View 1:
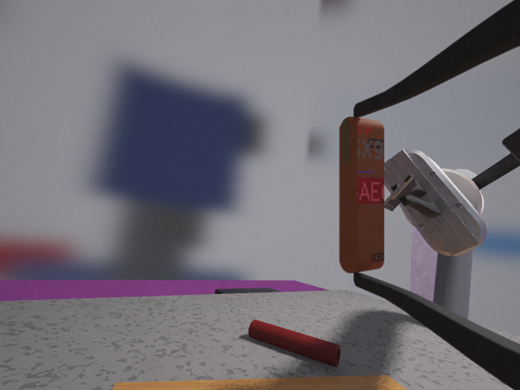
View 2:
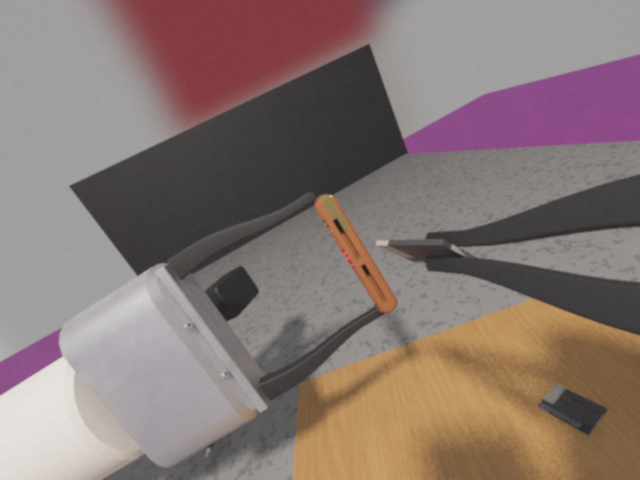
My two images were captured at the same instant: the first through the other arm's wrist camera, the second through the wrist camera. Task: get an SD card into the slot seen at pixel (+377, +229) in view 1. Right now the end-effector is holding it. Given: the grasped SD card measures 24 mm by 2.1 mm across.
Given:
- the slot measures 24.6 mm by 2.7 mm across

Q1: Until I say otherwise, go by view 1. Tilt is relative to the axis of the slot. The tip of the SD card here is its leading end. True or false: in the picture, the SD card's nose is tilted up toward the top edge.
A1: True

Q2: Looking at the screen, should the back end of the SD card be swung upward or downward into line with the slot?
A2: upward

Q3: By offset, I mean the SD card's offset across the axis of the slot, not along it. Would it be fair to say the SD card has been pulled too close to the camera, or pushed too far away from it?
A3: pushed

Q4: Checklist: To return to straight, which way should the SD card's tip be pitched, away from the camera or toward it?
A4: The tip should be pitched 30° away from the camera.

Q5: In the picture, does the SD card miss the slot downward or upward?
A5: It misses upward in the picture.
